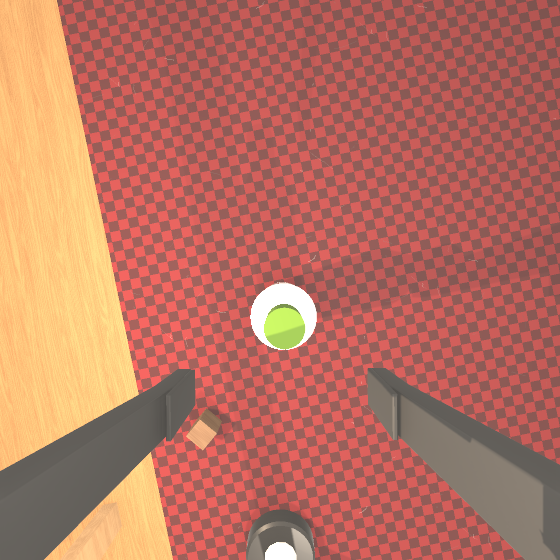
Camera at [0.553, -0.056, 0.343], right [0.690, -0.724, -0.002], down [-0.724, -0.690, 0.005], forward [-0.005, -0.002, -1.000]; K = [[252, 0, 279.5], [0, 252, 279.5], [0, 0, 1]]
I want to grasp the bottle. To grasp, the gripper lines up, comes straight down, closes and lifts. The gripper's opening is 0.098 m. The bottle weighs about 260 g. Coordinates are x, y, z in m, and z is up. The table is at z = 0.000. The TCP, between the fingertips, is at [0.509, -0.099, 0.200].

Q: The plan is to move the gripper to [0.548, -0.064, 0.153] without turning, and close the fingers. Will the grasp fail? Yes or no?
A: Yes

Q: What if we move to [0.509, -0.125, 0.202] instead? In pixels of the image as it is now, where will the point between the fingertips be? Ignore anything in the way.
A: [315, 420]

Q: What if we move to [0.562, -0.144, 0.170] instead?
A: [381, 357]
